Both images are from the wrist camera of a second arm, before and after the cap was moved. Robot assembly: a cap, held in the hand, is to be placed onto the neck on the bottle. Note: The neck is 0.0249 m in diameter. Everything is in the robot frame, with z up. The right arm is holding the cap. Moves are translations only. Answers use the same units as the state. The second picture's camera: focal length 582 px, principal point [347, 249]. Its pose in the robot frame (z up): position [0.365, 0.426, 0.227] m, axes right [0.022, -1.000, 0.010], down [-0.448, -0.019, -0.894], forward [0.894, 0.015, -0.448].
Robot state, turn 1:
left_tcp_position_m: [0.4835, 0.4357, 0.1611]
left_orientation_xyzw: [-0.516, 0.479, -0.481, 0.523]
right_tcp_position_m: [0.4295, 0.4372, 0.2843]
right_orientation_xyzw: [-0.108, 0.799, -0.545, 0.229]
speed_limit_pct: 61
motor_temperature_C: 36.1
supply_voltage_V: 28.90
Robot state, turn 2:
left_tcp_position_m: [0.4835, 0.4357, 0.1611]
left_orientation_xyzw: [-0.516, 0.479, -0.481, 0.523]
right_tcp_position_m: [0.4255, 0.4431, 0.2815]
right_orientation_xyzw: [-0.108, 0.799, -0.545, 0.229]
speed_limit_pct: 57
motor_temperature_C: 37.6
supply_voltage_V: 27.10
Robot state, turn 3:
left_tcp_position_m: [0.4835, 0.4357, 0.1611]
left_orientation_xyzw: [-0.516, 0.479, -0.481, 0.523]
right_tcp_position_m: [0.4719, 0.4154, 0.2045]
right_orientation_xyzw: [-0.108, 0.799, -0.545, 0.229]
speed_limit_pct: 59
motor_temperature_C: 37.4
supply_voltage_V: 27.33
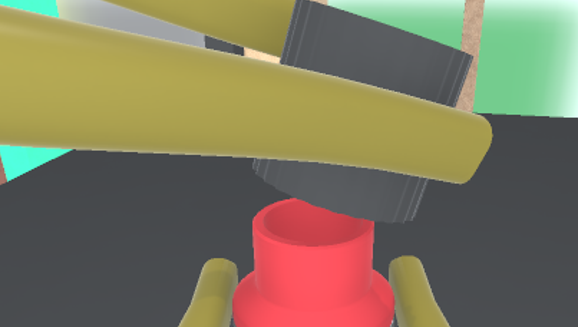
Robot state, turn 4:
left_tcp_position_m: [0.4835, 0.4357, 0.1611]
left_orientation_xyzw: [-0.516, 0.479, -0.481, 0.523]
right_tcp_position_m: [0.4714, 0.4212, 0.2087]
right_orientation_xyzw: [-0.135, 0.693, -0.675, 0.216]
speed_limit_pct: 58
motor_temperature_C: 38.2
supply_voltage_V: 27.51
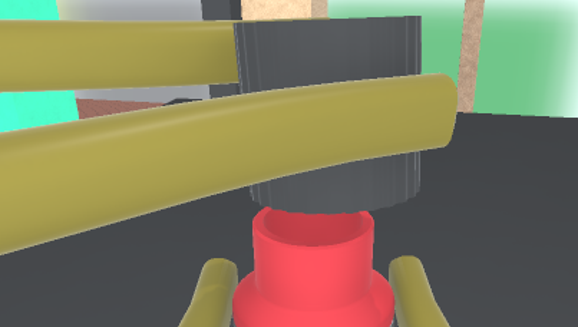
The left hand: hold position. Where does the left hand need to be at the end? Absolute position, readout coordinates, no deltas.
[0.4835, 0.4357, 0.1611]
